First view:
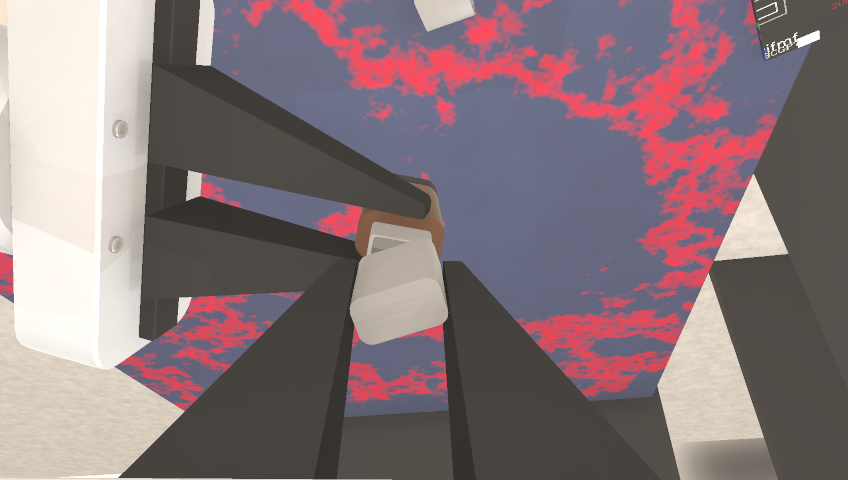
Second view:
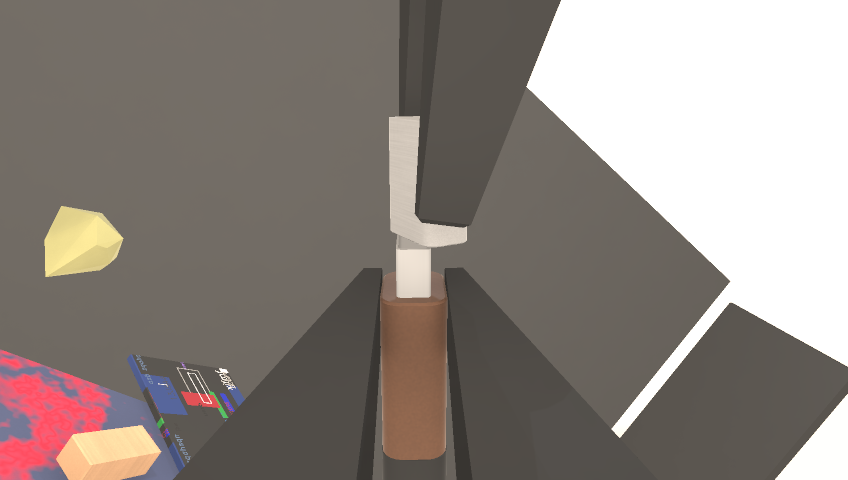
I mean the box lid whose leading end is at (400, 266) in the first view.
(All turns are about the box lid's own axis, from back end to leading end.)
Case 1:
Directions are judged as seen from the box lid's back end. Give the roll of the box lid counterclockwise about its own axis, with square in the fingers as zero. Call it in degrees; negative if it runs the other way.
20
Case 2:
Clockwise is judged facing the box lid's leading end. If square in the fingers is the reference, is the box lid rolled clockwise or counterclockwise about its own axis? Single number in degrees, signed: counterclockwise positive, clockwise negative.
-20
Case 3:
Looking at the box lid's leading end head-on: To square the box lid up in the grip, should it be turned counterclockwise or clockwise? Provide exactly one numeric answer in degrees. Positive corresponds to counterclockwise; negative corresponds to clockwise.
20
